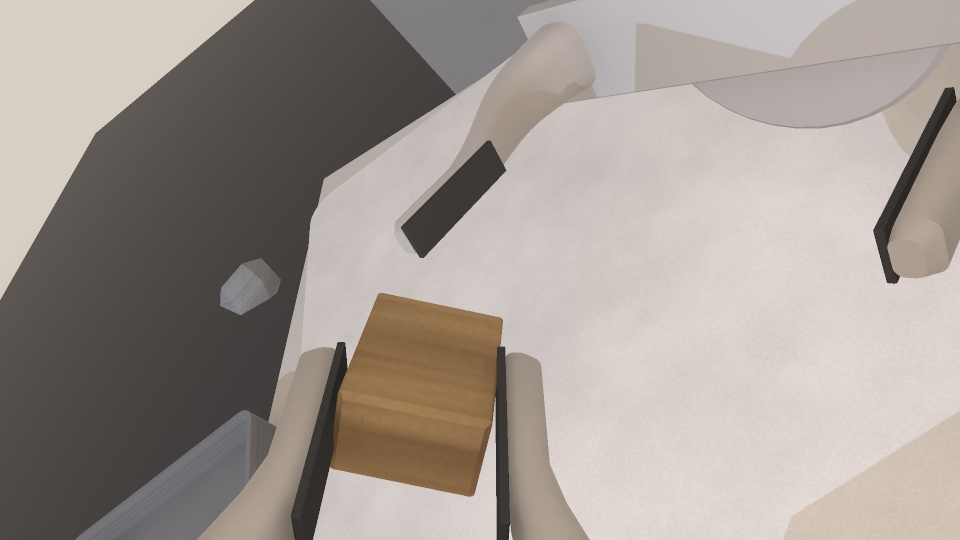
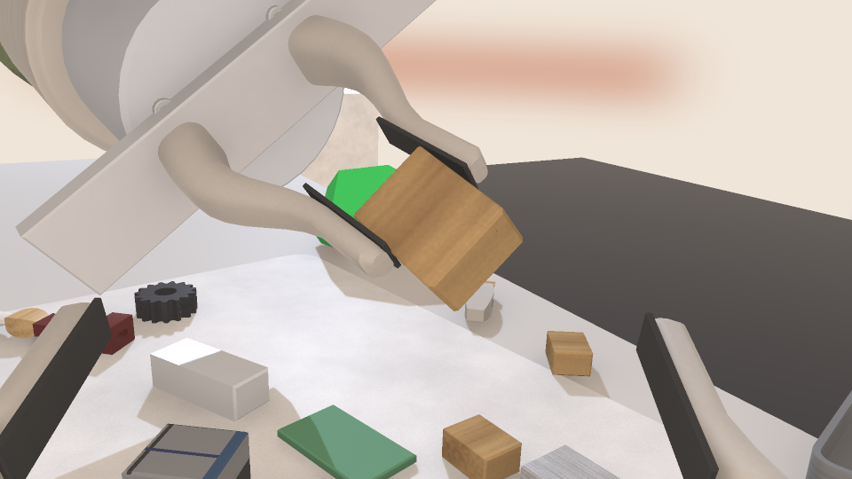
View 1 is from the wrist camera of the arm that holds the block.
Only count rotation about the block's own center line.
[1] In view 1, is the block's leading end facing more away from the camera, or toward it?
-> away
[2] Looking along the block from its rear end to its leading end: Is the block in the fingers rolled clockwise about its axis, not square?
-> yes
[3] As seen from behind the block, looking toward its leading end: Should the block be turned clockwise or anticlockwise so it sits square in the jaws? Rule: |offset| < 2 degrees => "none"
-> anticlockwise
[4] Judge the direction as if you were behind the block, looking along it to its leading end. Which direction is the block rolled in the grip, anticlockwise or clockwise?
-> clockwise
